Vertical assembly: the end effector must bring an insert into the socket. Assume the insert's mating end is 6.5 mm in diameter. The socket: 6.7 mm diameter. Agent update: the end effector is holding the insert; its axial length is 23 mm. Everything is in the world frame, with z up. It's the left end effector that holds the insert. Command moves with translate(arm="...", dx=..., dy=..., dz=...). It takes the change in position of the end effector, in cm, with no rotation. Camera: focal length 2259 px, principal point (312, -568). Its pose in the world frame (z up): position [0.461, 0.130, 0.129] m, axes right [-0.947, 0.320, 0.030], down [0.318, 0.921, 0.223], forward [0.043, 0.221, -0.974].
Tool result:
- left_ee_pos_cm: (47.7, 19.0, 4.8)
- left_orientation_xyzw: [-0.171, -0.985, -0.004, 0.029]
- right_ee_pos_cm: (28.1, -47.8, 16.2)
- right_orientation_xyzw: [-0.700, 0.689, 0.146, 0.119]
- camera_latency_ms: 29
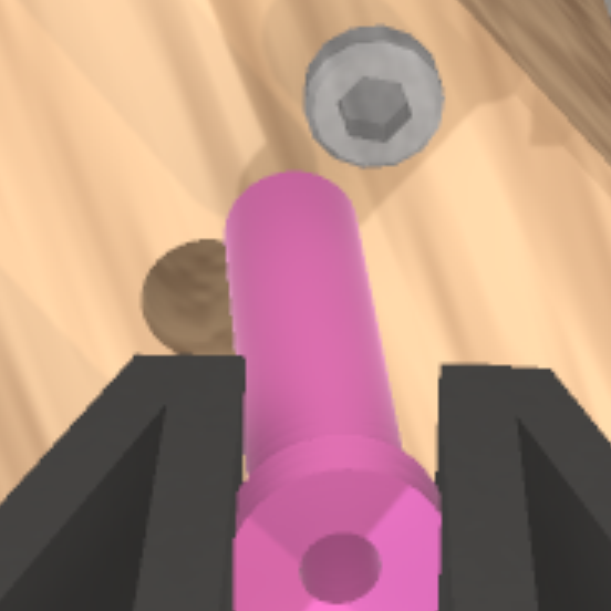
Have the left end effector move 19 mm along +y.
translate(arm="left", dx=0.0, dy=1.9, dz=0.0)
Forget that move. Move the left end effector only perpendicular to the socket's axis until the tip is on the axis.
translate(arm="left", dx=0.5, dy=0.3, dz=0.0)
